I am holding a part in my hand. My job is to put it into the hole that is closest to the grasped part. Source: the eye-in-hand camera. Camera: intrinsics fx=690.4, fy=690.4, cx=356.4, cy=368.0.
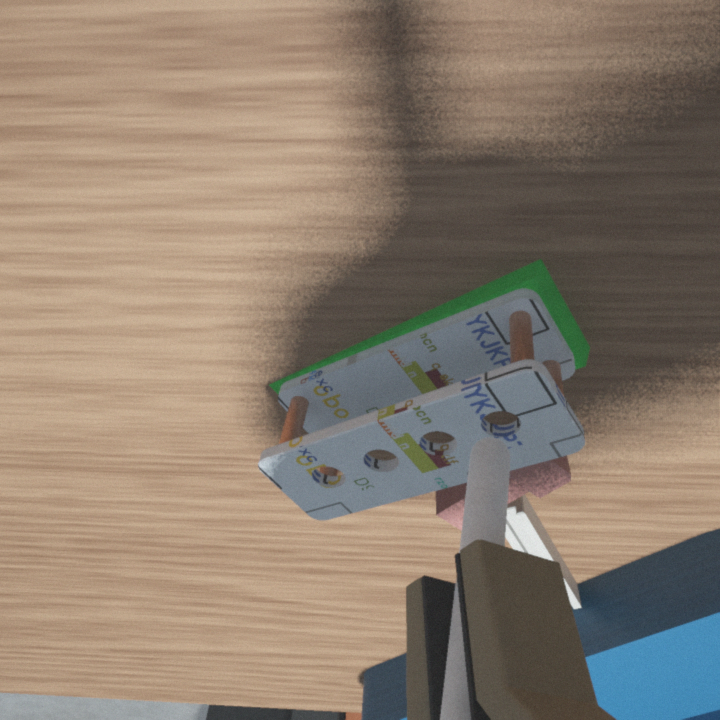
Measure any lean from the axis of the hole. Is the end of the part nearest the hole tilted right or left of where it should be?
right

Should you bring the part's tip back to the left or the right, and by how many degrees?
The left, 4°

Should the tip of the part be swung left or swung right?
It should be swung left.

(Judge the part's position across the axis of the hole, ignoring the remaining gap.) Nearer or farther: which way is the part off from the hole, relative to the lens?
Nearer

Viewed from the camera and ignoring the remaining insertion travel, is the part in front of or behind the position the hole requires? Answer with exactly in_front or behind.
in_front

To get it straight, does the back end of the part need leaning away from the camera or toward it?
Toward the camera

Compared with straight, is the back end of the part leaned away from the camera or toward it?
Away from the camera

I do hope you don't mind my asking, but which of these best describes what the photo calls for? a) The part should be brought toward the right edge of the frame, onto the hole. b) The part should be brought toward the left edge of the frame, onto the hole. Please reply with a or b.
a

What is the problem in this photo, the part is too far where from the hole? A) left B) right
A

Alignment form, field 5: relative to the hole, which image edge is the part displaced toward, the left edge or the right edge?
Left edge
